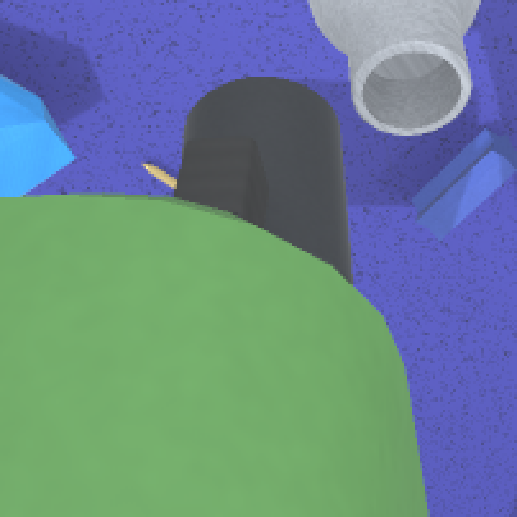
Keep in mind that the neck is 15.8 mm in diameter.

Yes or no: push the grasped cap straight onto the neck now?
No. Move the grasped cap 19 mm right and 1 mm away from the camera. Then slide it straight on.
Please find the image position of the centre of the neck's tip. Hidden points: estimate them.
(412, 91)
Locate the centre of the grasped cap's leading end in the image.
(263, 135)
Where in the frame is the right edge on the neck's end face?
(472, 86)
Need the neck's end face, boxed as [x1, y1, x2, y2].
[351, 42, 471, 136]
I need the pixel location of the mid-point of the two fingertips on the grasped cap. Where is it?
(255, 256)
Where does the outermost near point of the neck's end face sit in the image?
(411, 43)
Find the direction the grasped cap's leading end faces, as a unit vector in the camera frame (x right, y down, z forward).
[-0.11, -0.67, 0.74]
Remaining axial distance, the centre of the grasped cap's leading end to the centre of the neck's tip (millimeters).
7 mm
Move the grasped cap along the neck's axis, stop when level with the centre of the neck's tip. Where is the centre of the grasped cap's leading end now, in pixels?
(263, 100)
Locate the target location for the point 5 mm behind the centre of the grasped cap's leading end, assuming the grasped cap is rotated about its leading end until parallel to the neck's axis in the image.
(263, 163)
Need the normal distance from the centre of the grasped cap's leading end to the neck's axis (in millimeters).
19 mm
